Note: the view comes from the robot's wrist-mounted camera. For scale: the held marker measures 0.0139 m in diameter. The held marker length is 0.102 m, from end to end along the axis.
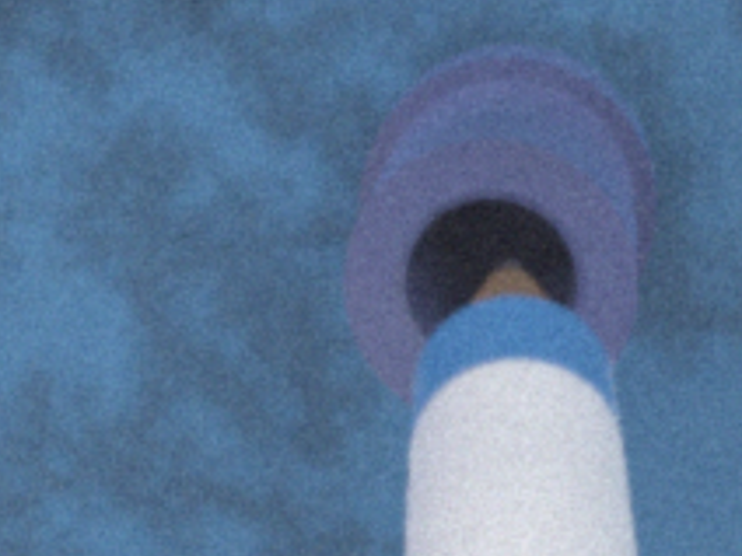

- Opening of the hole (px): (490, 287)
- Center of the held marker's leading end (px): (509, 267)
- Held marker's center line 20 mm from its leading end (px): (513, 370)
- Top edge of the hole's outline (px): (490, 200)
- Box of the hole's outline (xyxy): [403, 200, 577, 371]
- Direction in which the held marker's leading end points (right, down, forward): [-0.01, -0.51, 0.86]
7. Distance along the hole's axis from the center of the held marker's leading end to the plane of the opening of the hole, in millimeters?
Hard to tell from nearly end-on: roughly 2 to 23 mm. A side view would settle it.
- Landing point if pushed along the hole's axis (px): (514, 238)
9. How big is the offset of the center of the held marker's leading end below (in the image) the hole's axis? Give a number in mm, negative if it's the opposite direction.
-4.1
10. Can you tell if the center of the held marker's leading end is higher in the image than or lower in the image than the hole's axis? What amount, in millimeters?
4.1 mm higher
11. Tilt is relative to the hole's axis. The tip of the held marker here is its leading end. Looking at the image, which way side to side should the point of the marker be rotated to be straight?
Right
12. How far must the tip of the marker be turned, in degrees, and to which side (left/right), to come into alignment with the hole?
3 degrees, right
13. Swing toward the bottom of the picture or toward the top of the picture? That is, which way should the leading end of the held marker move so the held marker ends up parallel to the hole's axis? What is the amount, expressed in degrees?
9° down
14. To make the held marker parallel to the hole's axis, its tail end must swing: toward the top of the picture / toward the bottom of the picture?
Up
